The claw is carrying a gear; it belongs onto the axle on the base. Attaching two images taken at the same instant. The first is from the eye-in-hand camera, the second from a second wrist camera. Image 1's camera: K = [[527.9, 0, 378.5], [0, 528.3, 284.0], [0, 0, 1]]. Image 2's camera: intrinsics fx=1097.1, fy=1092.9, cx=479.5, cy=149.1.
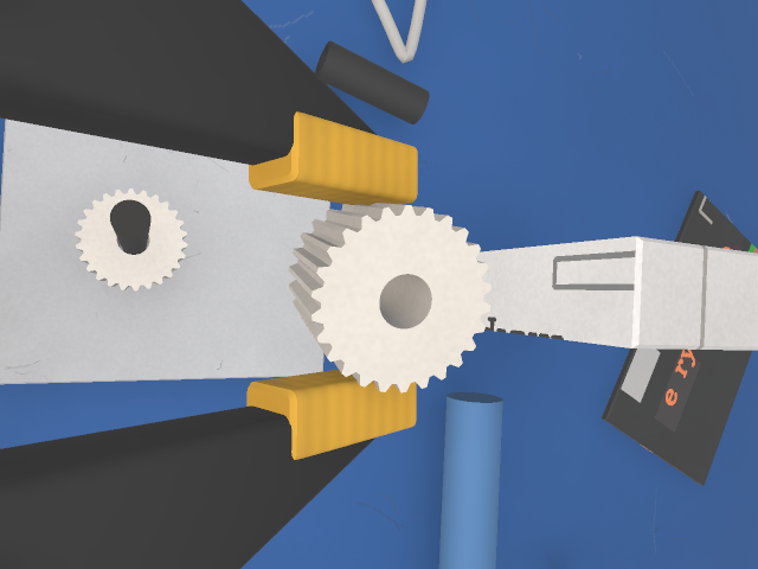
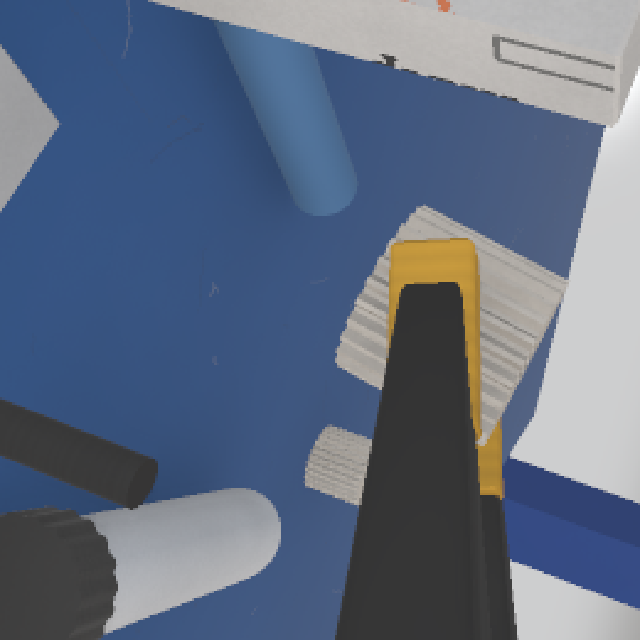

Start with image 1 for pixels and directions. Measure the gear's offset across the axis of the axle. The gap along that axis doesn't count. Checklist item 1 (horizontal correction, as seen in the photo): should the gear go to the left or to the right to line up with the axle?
Left
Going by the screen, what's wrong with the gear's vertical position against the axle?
It's low
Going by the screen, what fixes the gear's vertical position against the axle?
Bring it higher
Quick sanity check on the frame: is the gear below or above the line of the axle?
Below
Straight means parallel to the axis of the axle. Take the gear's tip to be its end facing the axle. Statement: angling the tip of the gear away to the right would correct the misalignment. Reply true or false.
false
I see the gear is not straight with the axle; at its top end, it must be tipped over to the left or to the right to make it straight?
It must be tipped to the right.
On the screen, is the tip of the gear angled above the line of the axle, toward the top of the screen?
Yes
